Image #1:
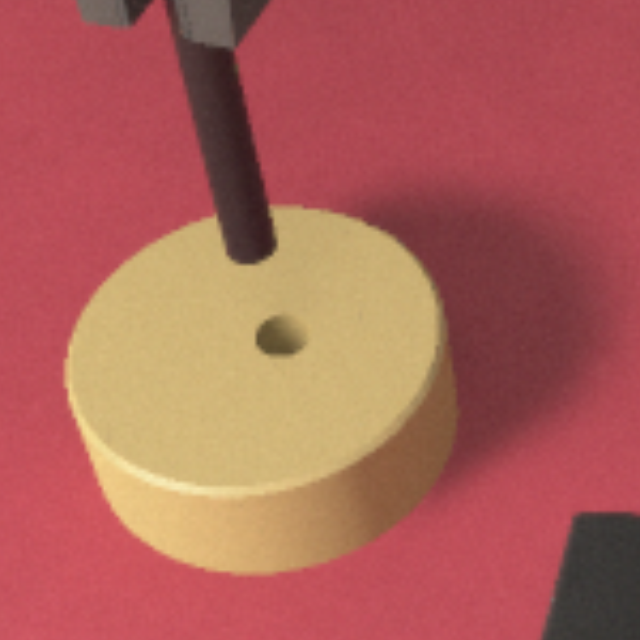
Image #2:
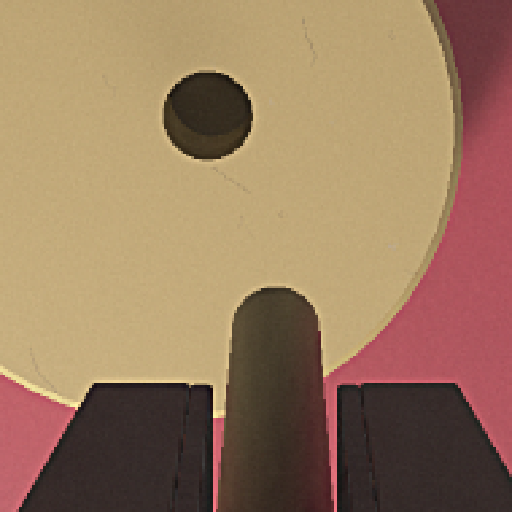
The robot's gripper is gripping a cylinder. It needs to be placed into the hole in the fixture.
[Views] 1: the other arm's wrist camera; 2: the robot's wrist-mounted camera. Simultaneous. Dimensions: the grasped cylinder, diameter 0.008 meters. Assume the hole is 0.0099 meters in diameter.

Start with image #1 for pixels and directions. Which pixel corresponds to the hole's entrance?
(283, 335)
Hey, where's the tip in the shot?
(251, 245)
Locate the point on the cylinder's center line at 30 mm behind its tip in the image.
(215, 96)
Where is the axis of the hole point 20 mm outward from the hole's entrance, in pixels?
(263, 253)
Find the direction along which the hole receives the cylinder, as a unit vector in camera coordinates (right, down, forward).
[0.04, 0.70, 0.71]
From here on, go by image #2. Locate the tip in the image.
(275, 329)
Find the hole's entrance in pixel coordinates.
(207, 115)
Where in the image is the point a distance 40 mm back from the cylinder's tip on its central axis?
(275, 492)
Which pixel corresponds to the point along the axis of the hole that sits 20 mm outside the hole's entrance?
(200, 149)
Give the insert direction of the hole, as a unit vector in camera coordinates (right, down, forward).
[0.00, -0.15, 0.99]
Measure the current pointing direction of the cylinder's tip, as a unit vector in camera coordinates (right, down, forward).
[0.00, -0.16, 0.99]
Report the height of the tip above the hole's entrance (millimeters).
36.8 mm
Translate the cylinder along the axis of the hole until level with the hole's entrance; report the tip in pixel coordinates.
(275, 235)
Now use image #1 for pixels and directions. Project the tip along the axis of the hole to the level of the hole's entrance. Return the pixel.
(289, 403)
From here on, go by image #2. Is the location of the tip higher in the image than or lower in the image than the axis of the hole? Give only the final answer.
lower
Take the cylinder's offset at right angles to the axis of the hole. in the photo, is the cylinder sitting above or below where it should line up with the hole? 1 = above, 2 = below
2
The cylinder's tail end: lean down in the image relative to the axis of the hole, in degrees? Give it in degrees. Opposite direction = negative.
0
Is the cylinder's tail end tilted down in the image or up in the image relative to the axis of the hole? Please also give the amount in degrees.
0°
